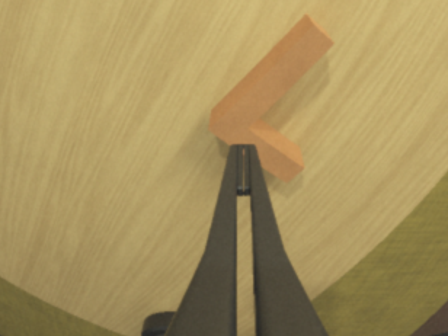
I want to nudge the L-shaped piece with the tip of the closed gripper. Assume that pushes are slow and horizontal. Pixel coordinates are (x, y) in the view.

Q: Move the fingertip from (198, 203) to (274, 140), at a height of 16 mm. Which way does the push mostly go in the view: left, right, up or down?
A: right

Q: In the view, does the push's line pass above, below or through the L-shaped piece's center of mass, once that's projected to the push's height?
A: Below it

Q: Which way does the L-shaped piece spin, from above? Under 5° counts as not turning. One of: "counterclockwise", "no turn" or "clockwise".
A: counterclockwise
